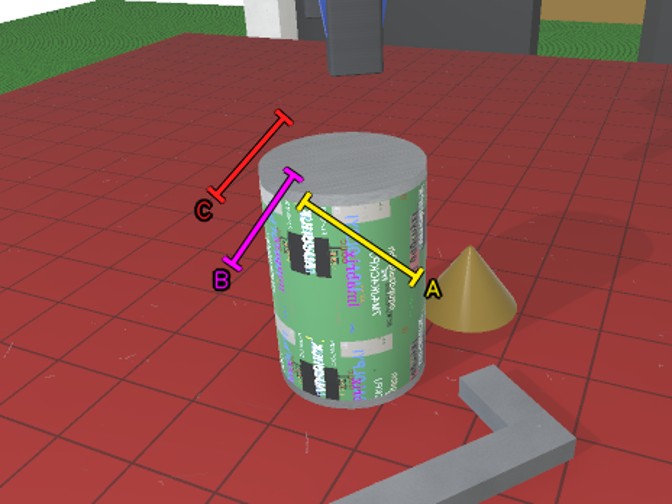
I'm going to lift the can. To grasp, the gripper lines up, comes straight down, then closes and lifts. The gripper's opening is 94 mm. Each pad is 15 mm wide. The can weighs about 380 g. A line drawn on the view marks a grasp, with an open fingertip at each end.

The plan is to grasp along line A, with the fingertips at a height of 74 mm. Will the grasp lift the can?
Yes
